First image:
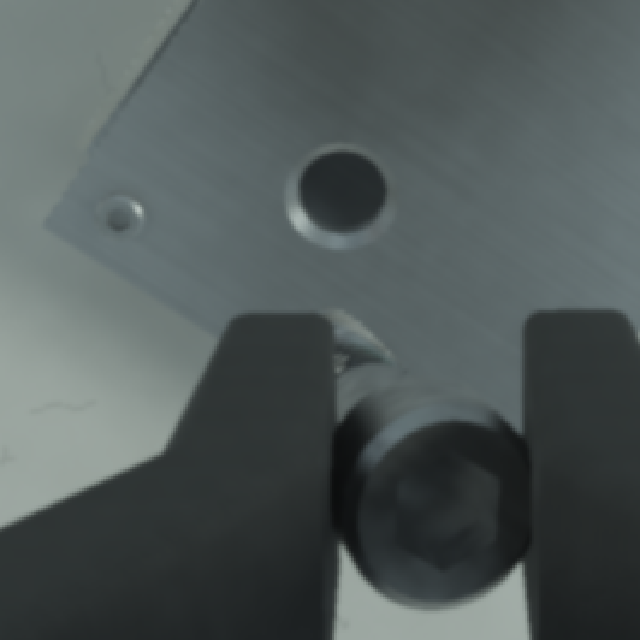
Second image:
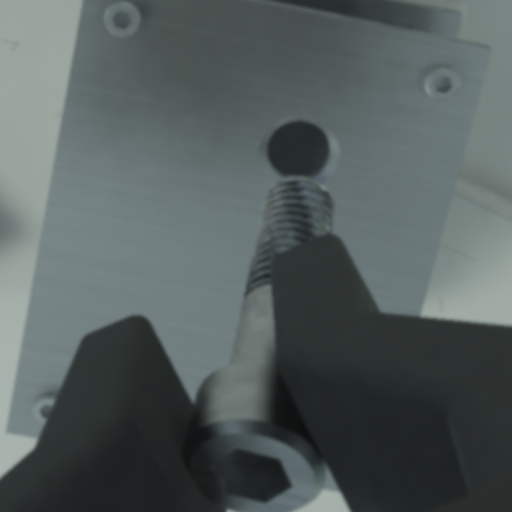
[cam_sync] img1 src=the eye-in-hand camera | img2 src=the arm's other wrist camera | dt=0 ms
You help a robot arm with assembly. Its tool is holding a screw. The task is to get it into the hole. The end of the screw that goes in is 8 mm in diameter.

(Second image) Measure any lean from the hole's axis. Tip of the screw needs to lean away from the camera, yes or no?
Yes
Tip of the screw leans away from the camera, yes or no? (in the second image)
No
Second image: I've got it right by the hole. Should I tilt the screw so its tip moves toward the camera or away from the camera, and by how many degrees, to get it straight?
Tip away from the camera, 17°
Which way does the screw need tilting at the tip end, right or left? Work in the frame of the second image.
Left
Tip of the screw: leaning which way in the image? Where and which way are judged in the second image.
Right
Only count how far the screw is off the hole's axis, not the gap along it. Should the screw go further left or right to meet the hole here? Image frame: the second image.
right
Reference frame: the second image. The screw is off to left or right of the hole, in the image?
Left
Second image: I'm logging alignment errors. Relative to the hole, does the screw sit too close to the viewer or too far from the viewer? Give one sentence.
It sits too close to the viewer.
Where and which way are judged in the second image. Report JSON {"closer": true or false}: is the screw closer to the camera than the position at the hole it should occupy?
{"closer": true}
